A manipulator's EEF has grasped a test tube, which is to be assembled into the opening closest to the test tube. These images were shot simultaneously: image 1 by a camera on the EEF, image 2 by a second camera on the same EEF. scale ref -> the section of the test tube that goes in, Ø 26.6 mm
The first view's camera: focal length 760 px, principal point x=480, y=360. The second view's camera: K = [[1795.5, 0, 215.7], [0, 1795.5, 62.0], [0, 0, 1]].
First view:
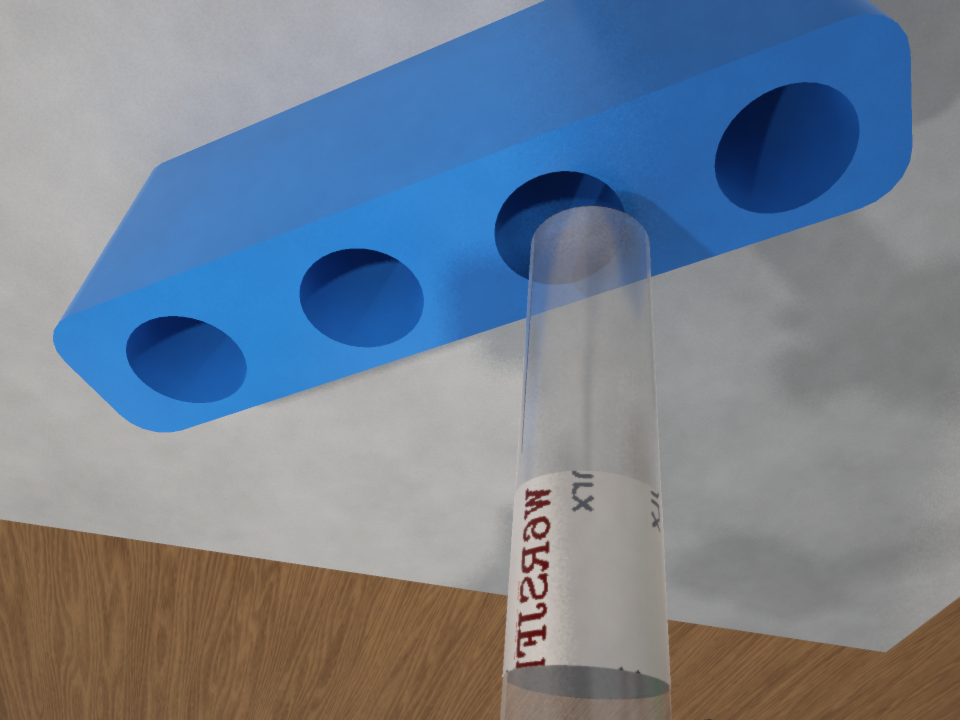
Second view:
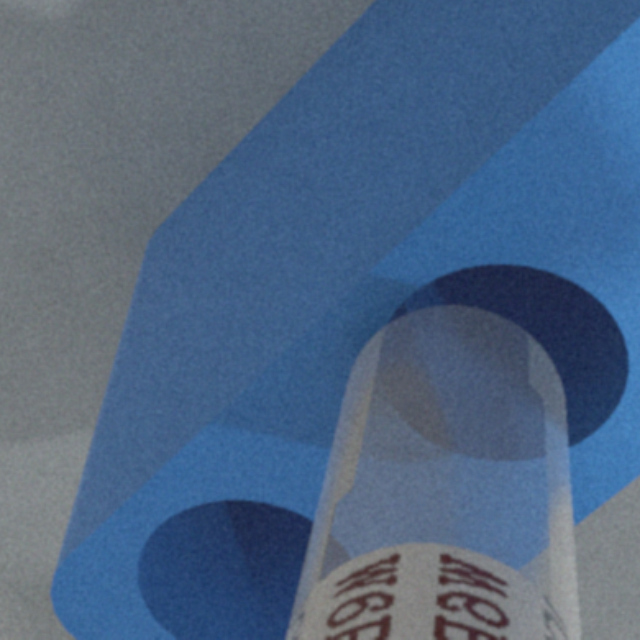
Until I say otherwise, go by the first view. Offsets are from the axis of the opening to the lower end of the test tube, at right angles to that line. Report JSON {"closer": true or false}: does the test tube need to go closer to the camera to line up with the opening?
{"closer": true}

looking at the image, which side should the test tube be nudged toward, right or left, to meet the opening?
left

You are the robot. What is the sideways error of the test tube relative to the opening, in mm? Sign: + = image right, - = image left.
+5.9 mm

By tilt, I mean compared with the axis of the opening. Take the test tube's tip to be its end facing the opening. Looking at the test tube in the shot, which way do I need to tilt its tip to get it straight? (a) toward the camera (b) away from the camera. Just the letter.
b

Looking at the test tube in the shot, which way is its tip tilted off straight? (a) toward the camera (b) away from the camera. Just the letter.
a

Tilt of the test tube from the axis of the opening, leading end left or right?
Right

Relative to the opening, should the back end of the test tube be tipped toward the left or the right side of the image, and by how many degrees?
Toward the right side, 10 degrees
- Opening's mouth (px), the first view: x=560, y=231
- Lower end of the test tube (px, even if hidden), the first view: x=589, y=244
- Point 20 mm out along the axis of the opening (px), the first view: x=570, y=281
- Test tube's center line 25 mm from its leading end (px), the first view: x=588, y=334
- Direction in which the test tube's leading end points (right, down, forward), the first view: [0.09, -0.84, 0.54]
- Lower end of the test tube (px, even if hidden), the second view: x=454, y=406
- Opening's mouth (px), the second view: x=502, y=365
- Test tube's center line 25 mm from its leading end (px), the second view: x=447, y=496
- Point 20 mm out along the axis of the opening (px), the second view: x=504, y=476
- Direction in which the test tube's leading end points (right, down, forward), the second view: [0.16, -0.21, 0.96]
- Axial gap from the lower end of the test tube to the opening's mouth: 5.1 mm
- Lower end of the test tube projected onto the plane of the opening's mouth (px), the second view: x=455, y=379
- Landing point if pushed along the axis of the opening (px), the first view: x=586, y=232

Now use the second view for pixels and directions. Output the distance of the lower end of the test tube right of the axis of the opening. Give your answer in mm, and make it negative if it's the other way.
-5.8

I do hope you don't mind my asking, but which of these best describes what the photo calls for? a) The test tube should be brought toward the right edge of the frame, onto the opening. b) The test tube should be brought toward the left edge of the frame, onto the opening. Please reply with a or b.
a
